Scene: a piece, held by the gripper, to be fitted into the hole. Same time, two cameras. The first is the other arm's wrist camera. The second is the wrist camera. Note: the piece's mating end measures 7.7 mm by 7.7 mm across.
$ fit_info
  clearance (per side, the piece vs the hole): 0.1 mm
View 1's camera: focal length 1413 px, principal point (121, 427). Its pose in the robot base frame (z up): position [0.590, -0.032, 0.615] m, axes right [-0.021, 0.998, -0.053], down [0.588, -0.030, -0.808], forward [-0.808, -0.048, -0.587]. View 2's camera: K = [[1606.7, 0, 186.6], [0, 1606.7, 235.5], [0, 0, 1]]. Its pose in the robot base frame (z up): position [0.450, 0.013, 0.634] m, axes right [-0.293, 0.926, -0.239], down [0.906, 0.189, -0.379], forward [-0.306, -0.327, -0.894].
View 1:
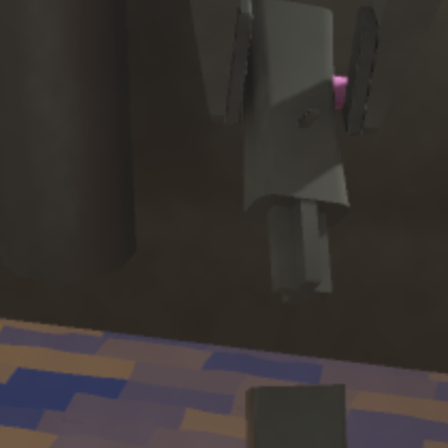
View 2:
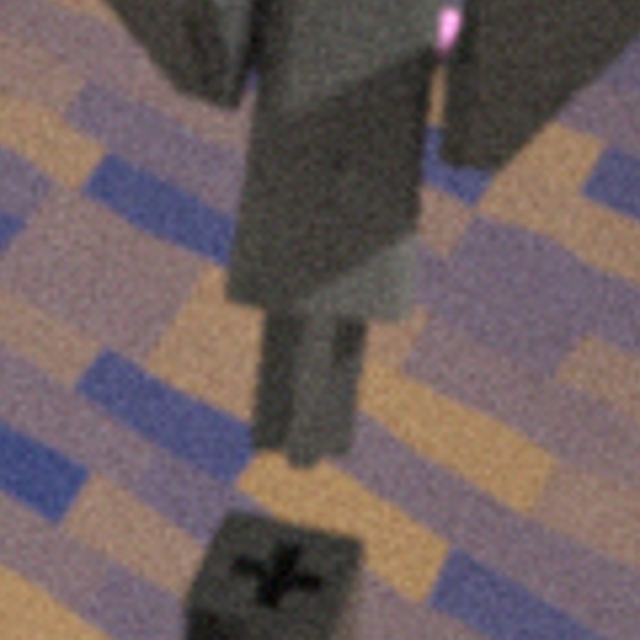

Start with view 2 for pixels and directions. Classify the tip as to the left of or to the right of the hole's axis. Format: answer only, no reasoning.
Right
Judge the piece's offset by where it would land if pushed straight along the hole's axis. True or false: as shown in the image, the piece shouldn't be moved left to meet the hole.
False
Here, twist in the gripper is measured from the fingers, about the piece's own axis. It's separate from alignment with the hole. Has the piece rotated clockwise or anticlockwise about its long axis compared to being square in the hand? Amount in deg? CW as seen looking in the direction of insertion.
Anticlockwise, 16 degrees
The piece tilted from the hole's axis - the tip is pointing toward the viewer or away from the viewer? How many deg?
Toward, 17 degrees
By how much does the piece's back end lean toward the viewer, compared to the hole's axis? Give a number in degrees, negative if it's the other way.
-17
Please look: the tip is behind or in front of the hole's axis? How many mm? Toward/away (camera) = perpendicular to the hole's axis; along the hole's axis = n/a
In front, 0.3 mm
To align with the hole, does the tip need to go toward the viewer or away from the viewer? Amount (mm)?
Away, 0.3 mm
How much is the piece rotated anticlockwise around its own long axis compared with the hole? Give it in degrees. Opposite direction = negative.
18
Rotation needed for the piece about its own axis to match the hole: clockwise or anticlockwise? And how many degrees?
Clockwise, 18 degrees
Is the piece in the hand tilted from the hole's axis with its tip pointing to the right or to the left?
Left
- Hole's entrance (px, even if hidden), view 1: (293, 388)
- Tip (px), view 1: (302, 293)
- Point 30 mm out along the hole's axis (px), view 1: (286, 166)
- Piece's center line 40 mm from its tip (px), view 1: (284, 40)
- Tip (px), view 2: (299, 450)
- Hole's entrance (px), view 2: (275, 570)
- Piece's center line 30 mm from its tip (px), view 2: (346, 62)
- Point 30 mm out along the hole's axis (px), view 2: (284, 256)
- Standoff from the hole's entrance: 12.8 mm
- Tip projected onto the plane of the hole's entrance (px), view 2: (294, 574)
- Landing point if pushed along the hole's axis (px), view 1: (305, 388)
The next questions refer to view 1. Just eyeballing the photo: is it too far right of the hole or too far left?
It's too far right.
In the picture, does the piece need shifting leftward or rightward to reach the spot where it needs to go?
It needs shifting leftward.
